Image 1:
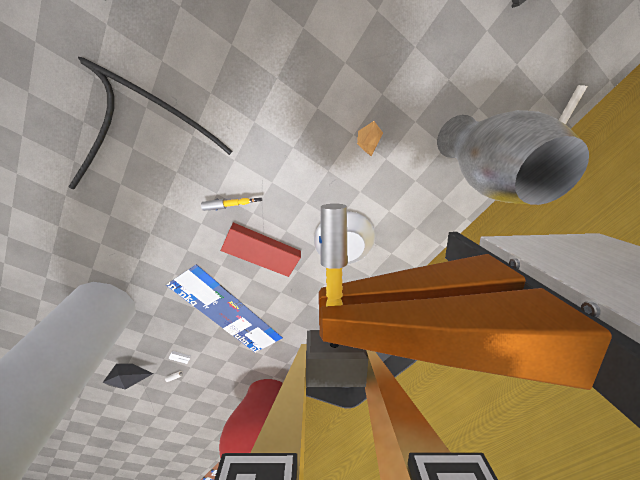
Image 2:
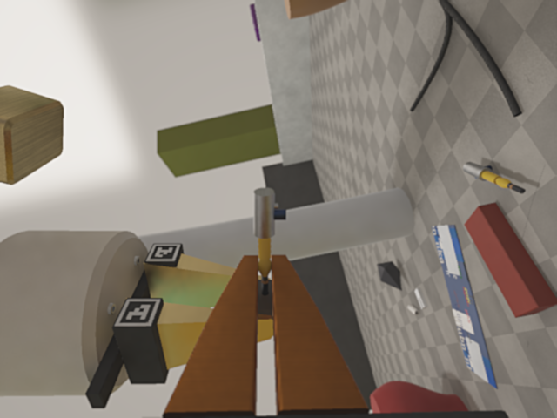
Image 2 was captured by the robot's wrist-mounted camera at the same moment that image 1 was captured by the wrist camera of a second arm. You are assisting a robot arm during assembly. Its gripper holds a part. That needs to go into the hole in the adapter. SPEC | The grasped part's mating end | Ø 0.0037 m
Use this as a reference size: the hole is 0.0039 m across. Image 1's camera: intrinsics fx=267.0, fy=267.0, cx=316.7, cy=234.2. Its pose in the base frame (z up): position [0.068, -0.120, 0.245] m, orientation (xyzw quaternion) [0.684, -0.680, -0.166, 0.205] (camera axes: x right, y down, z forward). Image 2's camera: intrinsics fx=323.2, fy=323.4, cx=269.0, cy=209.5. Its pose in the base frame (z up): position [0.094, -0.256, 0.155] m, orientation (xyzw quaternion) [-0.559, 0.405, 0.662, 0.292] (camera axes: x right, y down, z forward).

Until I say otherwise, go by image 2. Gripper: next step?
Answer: It's lined up and straight, so slide it straight in.
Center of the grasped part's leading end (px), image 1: [334, 344]
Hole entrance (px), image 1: [334, 344]
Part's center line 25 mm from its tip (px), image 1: [334, 290]
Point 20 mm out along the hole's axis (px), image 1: [336, 302]
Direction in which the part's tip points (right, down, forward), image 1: [0.03, 0.95, 0.32]
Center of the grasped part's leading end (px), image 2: [265, 292]
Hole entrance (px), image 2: [265, 292]
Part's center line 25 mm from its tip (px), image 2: [264, 252]
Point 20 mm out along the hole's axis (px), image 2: [264, 262]
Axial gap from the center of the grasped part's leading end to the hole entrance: 0.2 mm
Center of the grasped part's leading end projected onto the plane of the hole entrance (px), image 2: [265, 292]
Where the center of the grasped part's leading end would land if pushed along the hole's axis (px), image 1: [334, 344]
